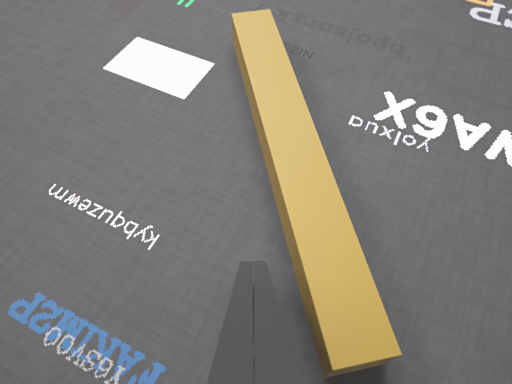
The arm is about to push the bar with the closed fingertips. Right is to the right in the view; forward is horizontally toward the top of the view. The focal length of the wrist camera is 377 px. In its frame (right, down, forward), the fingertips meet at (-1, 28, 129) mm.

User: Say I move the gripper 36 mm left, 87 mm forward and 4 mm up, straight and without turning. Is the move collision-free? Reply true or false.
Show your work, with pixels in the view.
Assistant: Path of the gripper's tip: (253, 272) to (175, 87)
Height above the table: 5 mm to 9 mm
Nothing is in the way.
Answer: true
